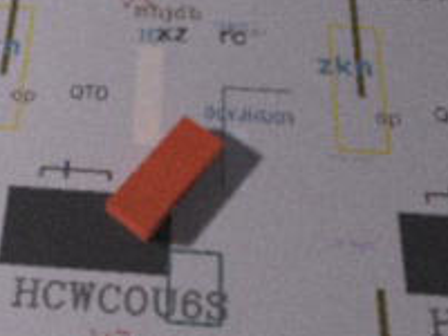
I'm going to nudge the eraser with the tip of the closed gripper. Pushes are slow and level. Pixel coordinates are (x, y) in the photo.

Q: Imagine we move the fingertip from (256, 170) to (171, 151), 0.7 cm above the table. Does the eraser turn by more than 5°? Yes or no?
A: Yes
